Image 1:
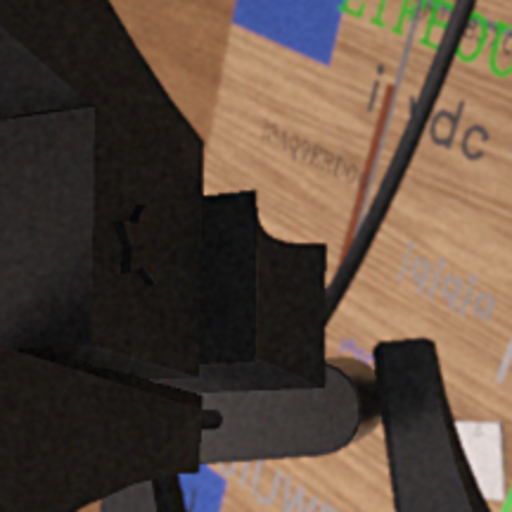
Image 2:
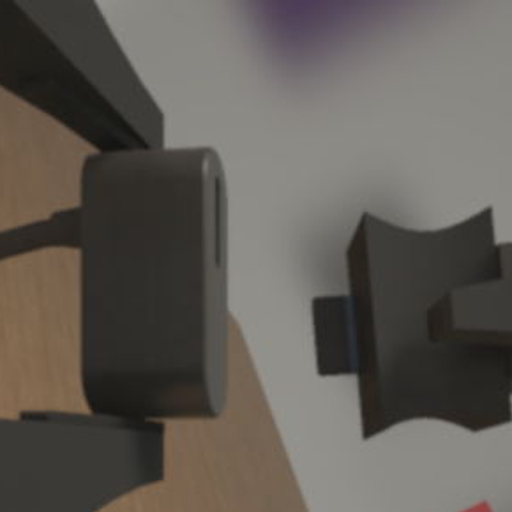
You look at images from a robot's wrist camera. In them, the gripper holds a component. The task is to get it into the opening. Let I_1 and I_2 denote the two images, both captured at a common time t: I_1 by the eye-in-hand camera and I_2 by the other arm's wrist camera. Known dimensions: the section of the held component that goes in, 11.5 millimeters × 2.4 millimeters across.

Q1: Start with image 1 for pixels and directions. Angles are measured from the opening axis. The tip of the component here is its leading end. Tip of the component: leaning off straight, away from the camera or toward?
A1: Toward
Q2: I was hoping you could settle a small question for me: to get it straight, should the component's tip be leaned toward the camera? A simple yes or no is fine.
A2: No
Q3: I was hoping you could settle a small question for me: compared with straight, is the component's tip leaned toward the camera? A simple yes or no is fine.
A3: Yes
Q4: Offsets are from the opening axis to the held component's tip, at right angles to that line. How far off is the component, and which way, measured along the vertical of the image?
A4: 10 mm toward the top
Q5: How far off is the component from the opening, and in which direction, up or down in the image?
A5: 10 mm up
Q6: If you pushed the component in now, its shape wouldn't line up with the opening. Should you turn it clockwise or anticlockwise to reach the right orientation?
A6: Turn it anticlockwise.
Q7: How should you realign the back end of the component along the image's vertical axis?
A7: Tilt it down
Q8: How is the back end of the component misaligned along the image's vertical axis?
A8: Tilted up
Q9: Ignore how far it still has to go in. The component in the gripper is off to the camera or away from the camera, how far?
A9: To the camera, 14 mm.
